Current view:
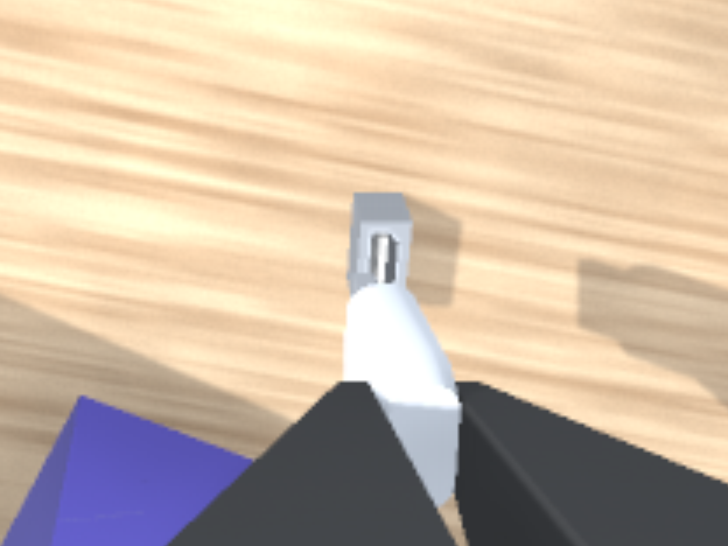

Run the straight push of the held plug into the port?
No. Swing the held plug's back end 6 degrees left and 6 degrees farther from the camera, pivoting on its tip. Shift the held plug 4.4 mm right and 15.6 mm farther from the camera. Then push it straight in.
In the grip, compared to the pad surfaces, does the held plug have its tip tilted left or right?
Left
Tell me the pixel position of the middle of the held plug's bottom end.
(365, 316)
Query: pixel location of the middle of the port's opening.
(382, 267)
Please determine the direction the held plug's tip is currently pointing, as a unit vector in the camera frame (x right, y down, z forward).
[-0.07, -0.27, 0.96]
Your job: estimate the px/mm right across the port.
5.6
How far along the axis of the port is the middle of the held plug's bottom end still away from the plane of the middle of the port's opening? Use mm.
35.5 mm
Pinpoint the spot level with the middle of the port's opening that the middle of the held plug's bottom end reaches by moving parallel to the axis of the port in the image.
(339, 198)
